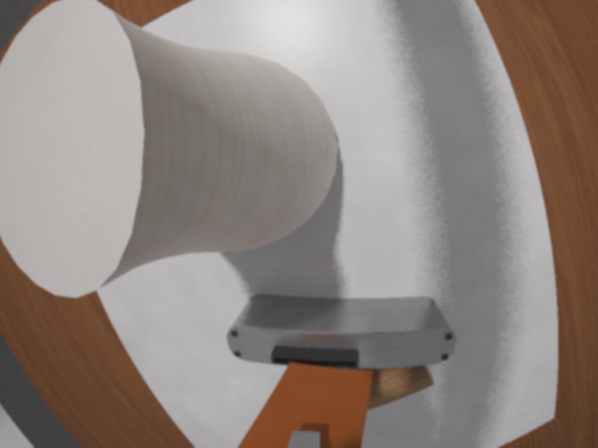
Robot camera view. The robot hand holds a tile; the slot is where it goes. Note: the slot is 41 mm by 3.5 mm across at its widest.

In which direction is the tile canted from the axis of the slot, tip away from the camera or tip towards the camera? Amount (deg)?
Away, 2 degrees

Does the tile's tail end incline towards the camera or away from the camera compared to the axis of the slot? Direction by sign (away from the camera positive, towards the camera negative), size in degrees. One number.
-2

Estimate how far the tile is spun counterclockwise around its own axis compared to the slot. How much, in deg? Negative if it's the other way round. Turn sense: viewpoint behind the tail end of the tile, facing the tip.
1

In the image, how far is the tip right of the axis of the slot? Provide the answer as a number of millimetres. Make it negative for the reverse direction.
8.2

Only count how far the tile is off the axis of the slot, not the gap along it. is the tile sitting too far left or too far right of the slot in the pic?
too far right
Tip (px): (330, 369)
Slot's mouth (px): (314, 362)
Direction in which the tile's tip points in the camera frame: [0.19, 0.05, 0.98]
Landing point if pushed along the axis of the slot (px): (330, 363)
